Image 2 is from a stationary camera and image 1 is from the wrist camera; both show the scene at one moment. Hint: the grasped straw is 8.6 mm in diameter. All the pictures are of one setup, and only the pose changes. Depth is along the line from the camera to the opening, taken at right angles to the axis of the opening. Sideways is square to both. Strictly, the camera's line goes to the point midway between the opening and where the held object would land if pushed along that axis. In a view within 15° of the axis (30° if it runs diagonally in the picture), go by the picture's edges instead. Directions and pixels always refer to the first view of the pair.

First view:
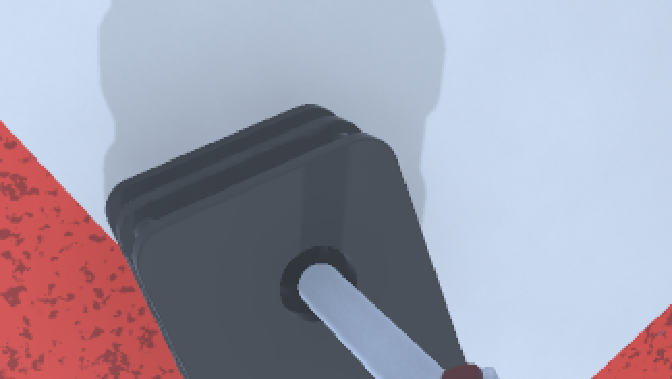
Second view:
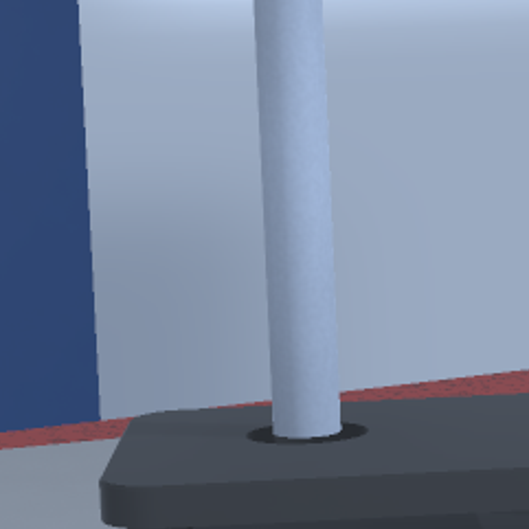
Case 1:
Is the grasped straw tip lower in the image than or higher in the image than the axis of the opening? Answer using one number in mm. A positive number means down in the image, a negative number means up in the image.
0

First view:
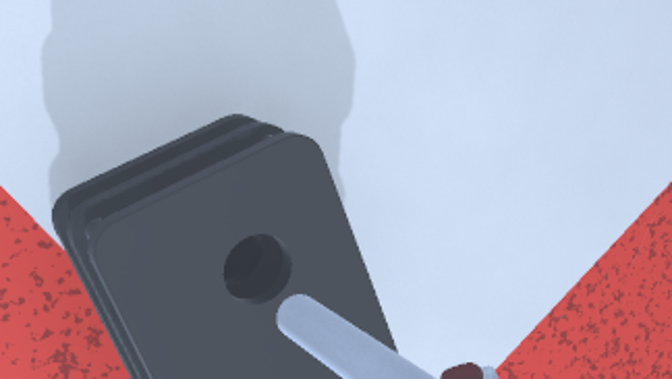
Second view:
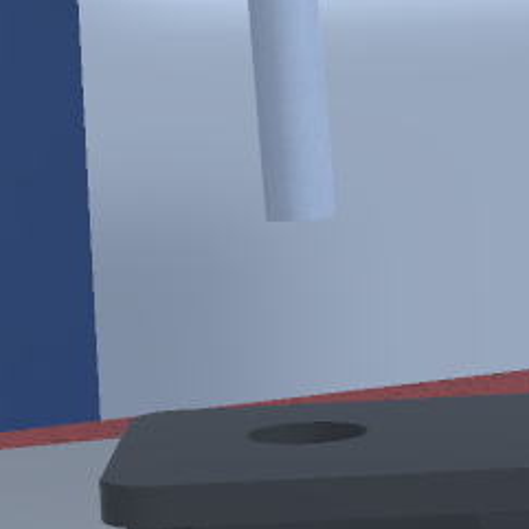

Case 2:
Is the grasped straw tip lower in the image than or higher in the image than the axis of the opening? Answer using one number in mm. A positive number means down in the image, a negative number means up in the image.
+2

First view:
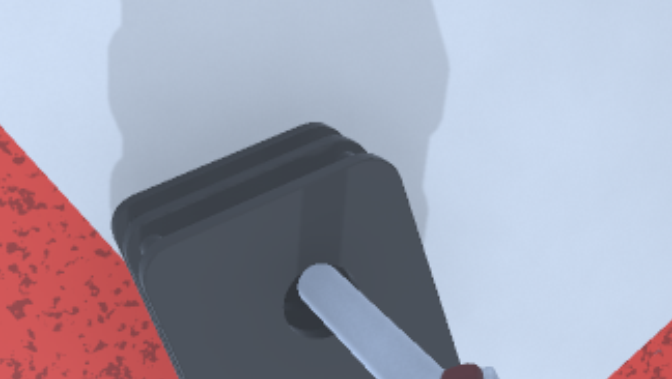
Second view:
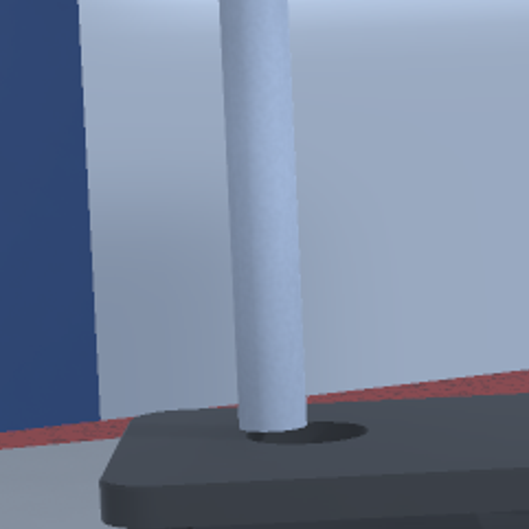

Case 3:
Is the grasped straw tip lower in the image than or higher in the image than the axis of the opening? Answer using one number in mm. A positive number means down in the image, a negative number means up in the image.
-4

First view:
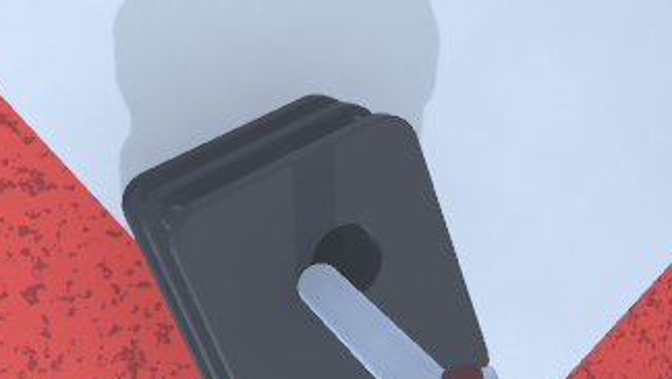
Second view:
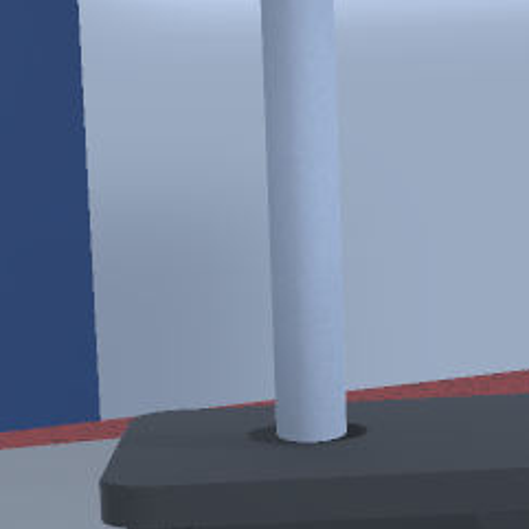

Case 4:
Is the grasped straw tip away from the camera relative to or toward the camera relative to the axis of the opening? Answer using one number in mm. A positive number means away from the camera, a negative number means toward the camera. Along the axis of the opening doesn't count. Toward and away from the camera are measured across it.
-4

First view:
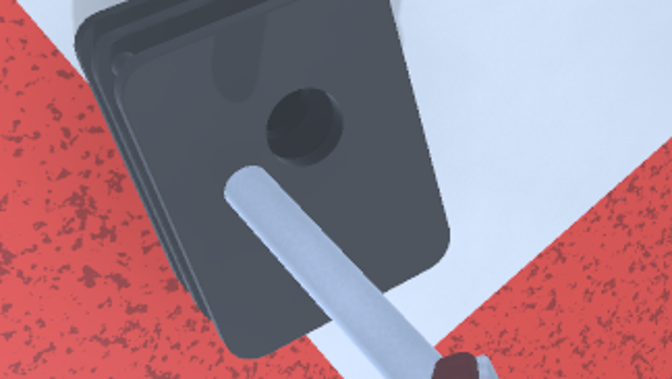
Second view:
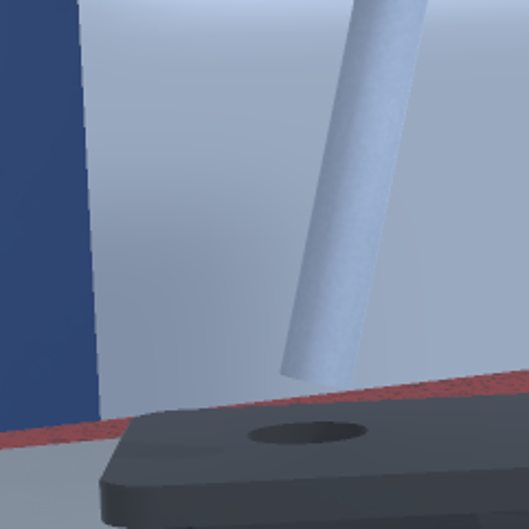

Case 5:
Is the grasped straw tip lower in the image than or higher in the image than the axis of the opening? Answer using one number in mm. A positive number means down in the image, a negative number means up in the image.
+5
